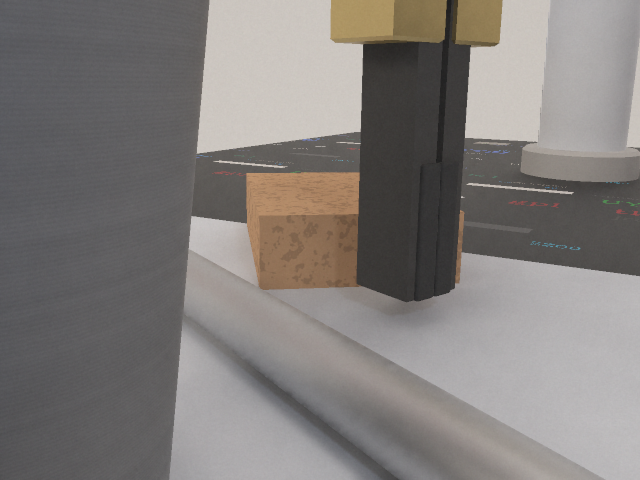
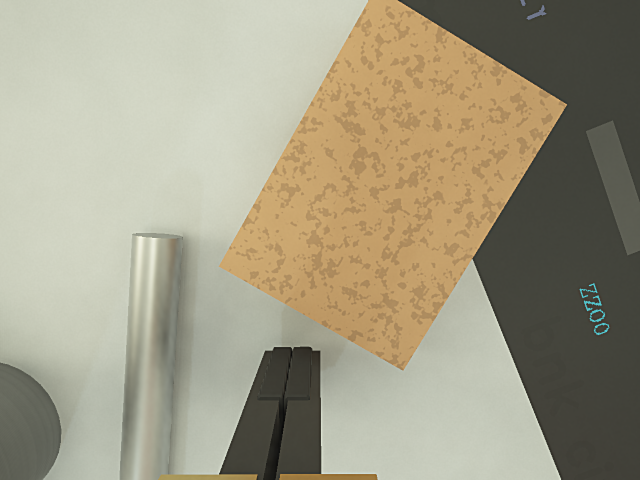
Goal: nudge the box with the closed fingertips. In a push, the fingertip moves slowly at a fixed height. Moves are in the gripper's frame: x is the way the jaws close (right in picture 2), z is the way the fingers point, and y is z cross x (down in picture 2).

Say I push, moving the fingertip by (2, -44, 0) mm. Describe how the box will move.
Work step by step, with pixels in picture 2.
The push goes from (292, 377) to (298, 263).
In picture 2, it goes mostly up.
The center of mass is at (383, 188).
The push's line passes left of the center of mass.
Pushing up, left of the center of mass, turns it clockwise.
Answer: It slides, and turns clockwise by about 10° (seen from above).
